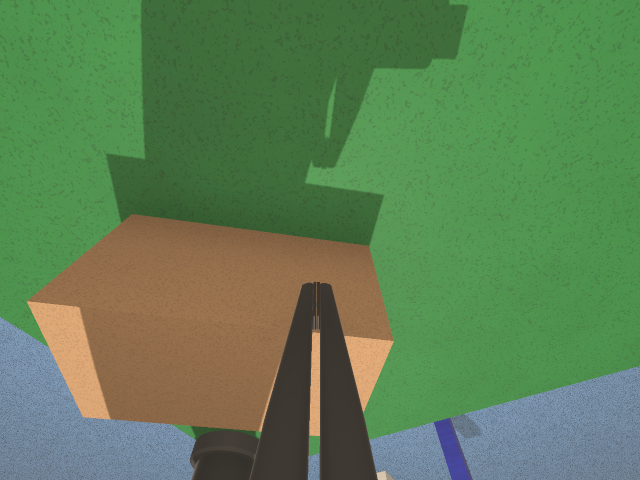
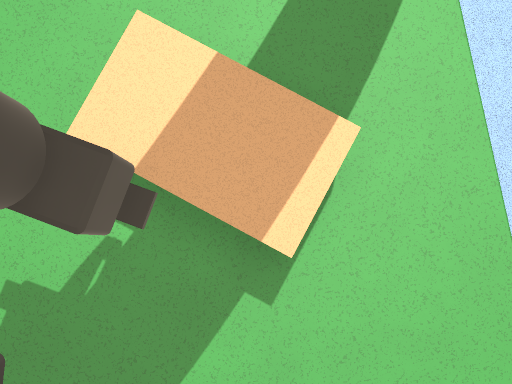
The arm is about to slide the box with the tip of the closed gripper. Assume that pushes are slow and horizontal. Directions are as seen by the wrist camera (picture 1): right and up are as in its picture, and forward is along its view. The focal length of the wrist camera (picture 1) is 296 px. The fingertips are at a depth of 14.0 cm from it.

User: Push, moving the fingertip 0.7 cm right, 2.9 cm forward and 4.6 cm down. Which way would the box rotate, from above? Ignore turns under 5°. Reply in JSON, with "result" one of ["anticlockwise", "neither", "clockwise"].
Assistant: {"result": "clockwise"}

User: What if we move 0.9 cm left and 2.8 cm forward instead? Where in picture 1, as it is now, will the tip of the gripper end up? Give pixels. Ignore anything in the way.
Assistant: (301, 279)

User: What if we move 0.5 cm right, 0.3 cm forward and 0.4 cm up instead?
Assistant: (326, 279)

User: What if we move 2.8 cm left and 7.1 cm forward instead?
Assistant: (278, 272)

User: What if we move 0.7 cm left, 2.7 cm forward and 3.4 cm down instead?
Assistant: (304, 340)

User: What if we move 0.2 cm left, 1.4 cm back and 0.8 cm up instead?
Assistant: (312, 275)

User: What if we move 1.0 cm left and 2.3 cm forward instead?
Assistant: (298, 281)

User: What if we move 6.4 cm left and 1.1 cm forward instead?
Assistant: (192, 284)

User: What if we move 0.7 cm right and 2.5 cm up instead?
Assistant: (331, 236)
